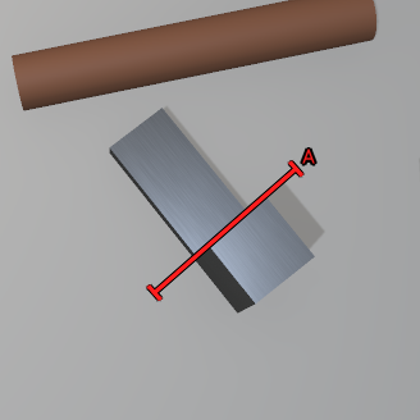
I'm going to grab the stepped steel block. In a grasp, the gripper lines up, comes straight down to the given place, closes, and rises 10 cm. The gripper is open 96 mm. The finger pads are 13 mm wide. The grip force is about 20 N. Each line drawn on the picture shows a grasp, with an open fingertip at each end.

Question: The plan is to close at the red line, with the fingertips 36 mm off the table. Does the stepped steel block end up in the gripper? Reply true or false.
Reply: true
